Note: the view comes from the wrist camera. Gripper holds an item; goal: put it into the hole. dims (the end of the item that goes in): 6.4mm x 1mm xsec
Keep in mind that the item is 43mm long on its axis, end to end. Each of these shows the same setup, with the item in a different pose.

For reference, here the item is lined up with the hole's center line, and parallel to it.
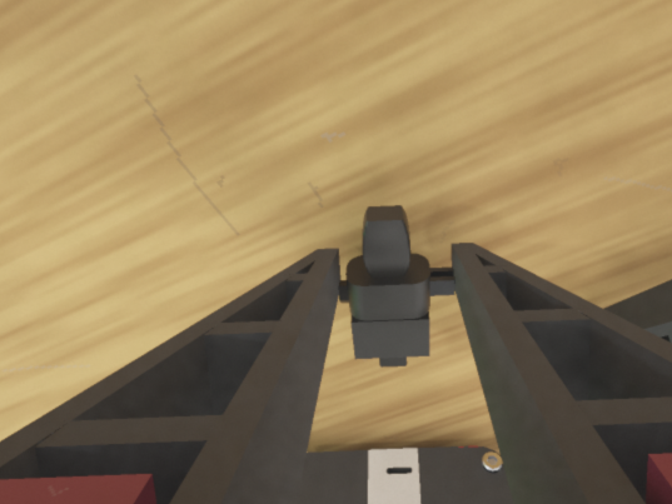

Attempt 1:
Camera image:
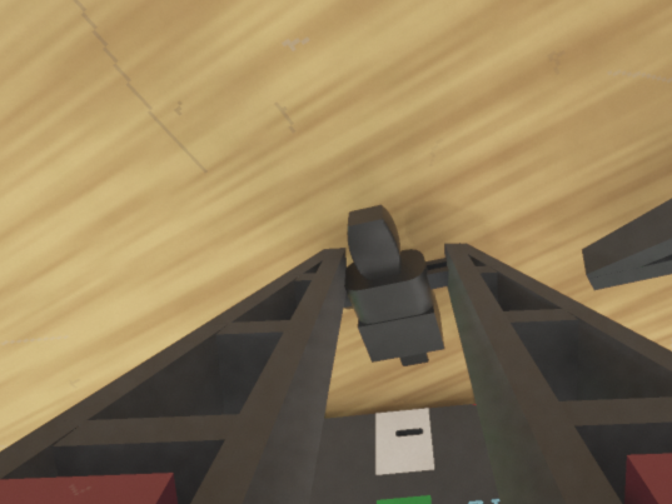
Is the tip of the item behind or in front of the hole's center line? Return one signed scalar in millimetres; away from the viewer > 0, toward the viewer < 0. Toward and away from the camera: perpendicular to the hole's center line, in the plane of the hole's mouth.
0.9
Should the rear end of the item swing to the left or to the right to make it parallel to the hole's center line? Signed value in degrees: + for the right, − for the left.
7
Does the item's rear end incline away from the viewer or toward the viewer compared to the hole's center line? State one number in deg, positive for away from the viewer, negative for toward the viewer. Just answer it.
1
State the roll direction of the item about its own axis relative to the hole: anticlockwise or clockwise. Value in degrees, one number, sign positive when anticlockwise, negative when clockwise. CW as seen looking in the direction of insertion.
-1
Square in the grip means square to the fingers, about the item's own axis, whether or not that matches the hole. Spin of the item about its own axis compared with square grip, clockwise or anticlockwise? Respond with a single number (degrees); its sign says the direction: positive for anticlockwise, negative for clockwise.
0
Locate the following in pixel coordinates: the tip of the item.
(415,362)
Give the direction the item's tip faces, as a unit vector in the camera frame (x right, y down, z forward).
[0.24, 0.81, 0.54]

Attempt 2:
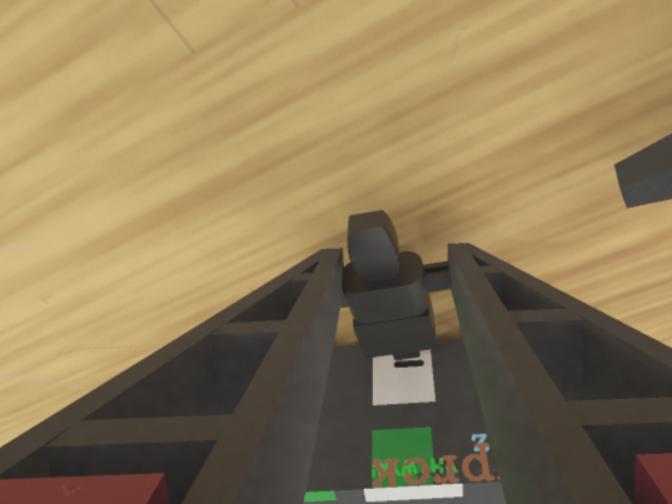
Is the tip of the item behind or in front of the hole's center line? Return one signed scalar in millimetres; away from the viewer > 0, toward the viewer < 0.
0.0
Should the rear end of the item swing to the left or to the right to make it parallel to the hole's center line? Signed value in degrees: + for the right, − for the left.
7
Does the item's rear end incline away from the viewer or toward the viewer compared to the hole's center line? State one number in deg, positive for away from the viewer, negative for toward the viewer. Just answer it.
-1
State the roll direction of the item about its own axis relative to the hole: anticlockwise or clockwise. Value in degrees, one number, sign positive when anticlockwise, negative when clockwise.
0
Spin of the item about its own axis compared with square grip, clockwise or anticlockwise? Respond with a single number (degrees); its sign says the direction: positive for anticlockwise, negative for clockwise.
0
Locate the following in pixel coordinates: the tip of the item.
(407,357)
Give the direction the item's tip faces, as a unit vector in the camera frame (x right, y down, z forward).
[0.20, 0.77, 0.61]

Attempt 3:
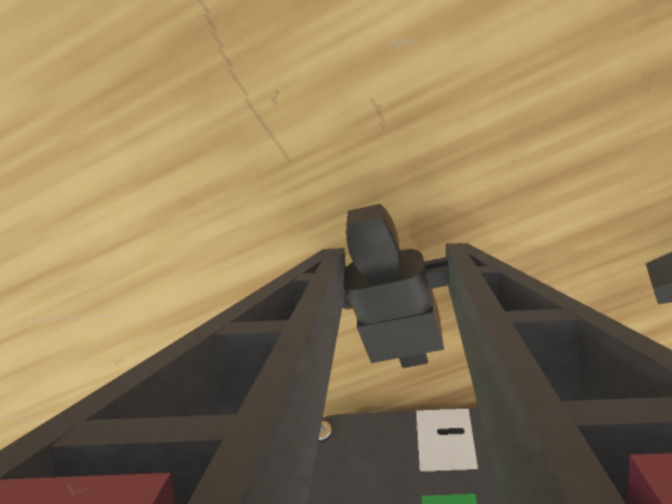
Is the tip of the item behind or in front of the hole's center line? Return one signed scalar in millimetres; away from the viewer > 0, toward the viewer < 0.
-1.3
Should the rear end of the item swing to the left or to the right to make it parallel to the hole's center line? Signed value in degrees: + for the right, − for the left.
12
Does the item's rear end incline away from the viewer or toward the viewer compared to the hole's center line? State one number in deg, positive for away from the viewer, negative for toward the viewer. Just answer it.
0
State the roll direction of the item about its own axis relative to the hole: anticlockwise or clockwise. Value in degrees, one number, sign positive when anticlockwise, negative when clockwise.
0
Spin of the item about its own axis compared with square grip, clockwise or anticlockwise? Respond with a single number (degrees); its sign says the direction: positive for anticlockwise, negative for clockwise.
0
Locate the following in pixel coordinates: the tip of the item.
(415,364)
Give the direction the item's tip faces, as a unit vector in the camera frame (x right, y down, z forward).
[0.25, 0.82, 0.52]

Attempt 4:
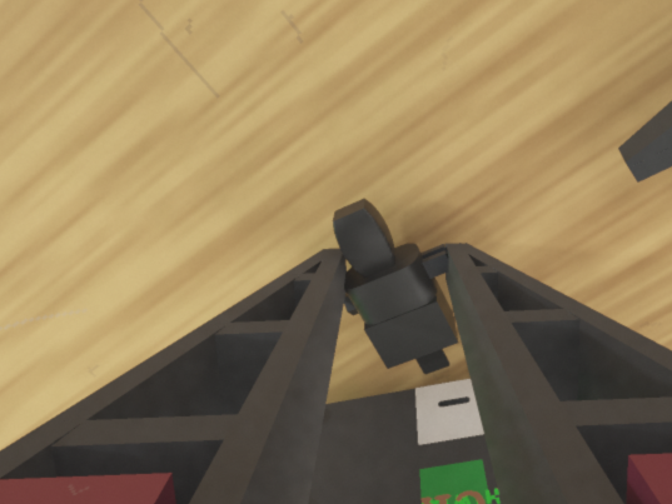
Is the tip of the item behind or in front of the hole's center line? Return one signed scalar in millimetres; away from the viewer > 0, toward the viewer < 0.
2.0
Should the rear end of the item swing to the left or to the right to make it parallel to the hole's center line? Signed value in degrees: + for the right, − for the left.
13
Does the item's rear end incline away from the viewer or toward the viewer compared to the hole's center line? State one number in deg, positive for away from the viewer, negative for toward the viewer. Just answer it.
0
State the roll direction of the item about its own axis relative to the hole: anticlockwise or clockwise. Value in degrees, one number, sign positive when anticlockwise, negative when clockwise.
0
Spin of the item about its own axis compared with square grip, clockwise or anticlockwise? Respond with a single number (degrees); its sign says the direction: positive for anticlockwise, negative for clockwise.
-1
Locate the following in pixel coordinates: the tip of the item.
(437,368)
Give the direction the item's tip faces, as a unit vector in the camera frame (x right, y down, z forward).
[0.42, 0.83, 0.36]

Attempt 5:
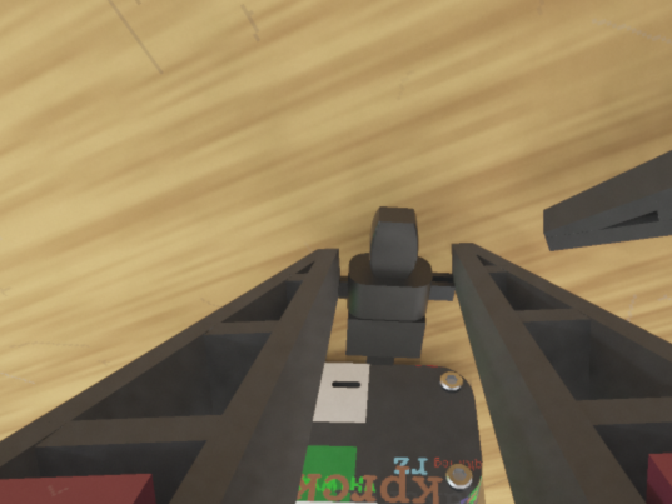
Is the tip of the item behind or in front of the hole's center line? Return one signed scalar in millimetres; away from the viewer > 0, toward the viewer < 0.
-2.6
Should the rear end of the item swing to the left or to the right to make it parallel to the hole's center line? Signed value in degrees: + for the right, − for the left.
-5
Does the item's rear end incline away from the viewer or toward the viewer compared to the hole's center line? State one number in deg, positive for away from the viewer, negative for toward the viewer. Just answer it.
-1
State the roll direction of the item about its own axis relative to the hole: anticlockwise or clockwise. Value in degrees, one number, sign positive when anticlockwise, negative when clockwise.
2
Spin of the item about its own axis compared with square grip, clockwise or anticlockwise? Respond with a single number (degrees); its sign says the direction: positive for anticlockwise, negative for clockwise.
0
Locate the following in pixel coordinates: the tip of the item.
(379,363)
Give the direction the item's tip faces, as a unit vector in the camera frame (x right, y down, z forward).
[-0.09, 0.82, 0.57]

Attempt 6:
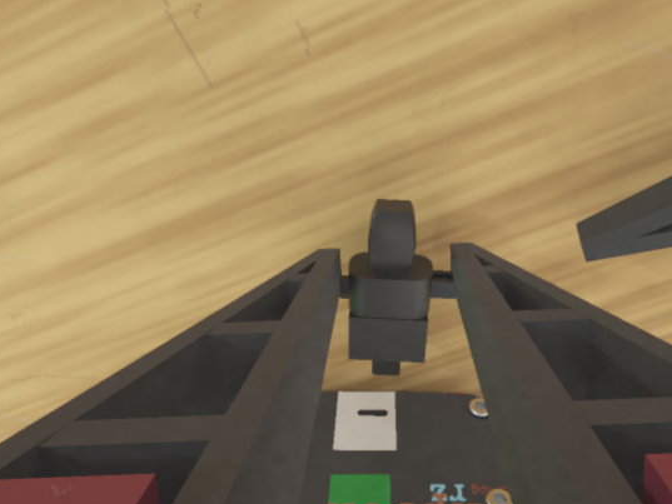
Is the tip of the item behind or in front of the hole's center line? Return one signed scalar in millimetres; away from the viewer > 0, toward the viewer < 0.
-0.7
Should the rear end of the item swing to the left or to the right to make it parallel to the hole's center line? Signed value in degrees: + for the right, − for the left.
0
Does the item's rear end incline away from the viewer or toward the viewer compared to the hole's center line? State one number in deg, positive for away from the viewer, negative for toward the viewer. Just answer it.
0
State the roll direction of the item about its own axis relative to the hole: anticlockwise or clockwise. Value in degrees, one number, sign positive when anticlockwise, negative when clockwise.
-2
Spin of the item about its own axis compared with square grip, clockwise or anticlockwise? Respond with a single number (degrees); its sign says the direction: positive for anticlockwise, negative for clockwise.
-2
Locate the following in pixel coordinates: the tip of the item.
(385,373)
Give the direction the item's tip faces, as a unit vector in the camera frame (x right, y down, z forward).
[-0.04, 0.89, 0.45]

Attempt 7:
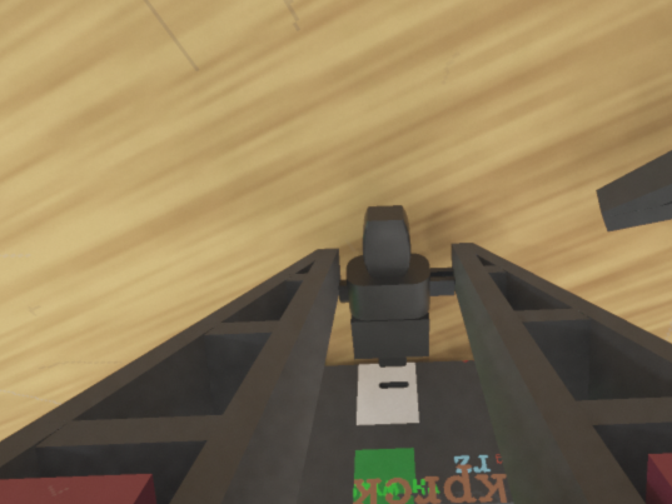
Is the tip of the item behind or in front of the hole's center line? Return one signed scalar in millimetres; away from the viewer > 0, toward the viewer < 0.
0.0
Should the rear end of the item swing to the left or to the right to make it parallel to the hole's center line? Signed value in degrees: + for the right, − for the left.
0
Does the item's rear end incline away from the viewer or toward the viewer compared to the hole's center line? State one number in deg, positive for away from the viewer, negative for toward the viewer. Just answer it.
0
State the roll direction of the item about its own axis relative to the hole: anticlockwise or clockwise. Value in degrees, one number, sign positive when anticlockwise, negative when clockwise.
0
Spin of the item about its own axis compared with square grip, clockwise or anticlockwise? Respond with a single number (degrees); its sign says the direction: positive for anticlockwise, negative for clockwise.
0
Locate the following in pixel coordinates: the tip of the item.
(392,365)
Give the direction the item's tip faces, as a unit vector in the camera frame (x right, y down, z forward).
[0.03, 0.83, 0.55]
